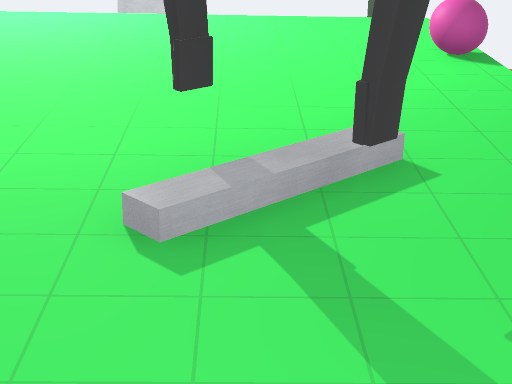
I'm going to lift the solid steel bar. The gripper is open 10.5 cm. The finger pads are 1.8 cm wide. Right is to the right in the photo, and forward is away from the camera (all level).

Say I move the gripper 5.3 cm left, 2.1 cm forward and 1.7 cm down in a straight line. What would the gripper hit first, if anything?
Nothing
